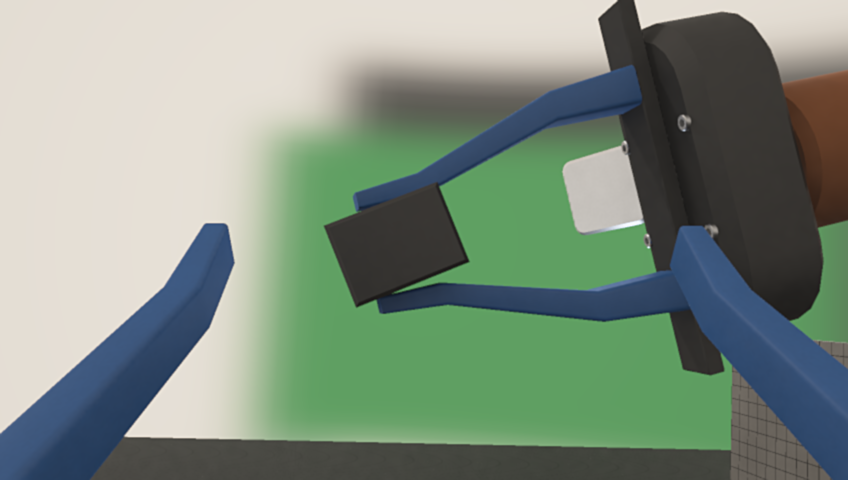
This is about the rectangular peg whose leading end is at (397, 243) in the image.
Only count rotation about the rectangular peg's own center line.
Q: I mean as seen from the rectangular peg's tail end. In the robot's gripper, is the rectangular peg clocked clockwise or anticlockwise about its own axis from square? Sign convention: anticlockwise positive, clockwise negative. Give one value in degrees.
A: -9

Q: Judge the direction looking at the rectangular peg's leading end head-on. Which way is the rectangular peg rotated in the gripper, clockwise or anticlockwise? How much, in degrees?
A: Anticlockwise, 9°

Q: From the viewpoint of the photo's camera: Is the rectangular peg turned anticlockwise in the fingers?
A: Yes

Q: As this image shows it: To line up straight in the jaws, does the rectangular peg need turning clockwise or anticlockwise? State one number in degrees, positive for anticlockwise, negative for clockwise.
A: -9
